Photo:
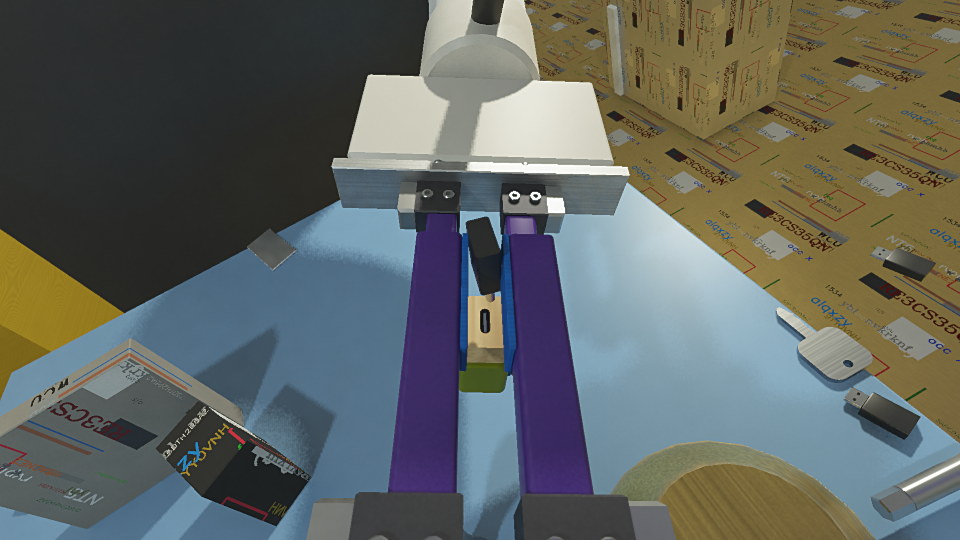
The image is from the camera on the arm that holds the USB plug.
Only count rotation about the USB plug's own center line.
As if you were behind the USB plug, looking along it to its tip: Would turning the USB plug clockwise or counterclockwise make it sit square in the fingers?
clockwise
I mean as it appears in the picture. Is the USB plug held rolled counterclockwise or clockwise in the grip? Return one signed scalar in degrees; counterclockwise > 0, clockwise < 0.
14
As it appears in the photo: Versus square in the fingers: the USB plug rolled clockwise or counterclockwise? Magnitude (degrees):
counterclockwise, 14 deg
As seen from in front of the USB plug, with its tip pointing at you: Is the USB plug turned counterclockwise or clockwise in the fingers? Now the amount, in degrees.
clockwise, 14 deg
